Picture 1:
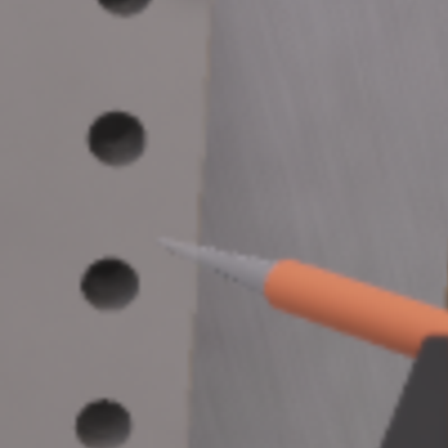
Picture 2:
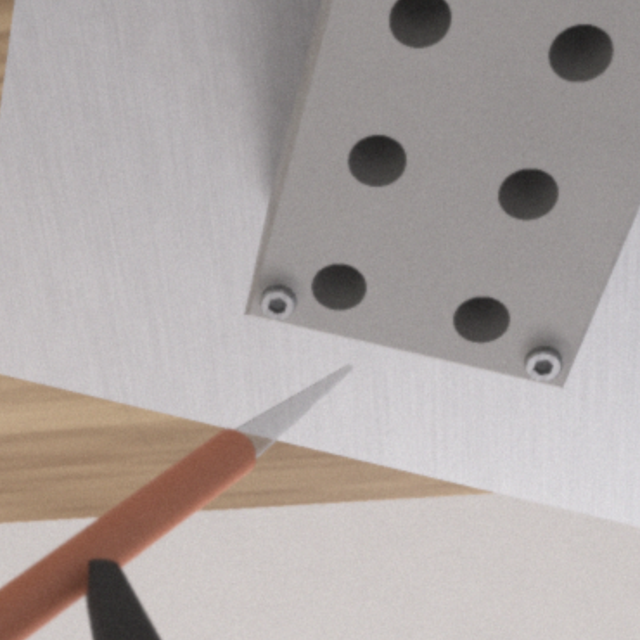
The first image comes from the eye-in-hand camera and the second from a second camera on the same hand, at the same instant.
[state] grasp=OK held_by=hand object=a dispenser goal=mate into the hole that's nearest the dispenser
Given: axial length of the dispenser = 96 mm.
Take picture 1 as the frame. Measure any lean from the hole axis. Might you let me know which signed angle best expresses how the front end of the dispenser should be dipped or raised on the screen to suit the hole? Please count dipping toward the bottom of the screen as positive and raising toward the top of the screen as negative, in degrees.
+2°

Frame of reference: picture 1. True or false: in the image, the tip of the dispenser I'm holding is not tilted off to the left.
False

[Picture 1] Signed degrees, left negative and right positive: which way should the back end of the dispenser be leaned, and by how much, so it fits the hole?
-28°

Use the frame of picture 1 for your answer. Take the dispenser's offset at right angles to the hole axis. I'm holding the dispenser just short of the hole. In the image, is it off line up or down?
down

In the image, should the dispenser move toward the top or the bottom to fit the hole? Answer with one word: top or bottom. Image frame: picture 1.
top

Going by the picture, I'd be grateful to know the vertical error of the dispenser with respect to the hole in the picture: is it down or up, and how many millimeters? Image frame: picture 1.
Down, 3.0 mm
